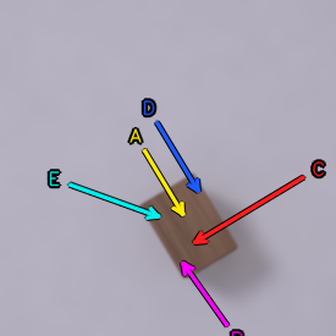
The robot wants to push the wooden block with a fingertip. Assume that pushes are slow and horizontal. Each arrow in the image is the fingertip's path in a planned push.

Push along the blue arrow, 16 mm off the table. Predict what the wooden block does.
It slides, and turns clockwise by about 30° (seen from above).
